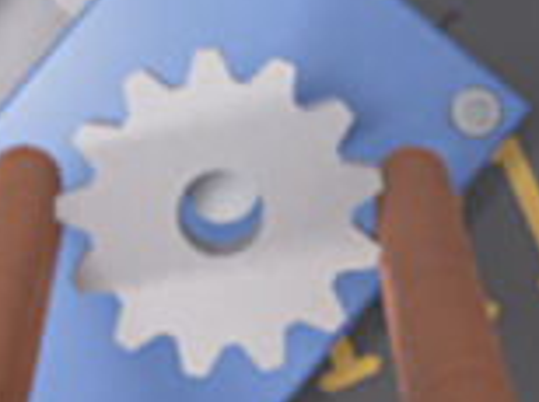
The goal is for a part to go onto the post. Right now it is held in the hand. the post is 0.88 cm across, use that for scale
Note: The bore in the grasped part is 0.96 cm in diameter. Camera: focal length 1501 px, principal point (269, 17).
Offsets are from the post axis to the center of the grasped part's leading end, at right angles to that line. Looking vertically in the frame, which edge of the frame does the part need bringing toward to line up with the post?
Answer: The top edge
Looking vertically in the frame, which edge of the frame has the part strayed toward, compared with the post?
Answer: The bottom edge
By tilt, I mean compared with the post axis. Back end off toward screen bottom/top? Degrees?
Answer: Toward screen bottom, 4°
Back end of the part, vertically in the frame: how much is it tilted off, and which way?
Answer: 4°, down
